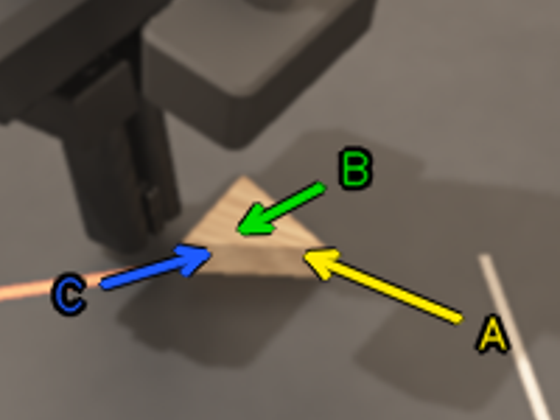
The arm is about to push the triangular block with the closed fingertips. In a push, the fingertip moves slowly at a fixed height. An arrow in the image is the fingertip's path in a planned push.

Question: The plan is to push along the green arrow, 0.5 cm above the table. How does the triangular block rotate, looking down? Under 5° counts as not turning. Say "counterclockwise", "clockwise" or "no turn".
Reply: counterclockwise
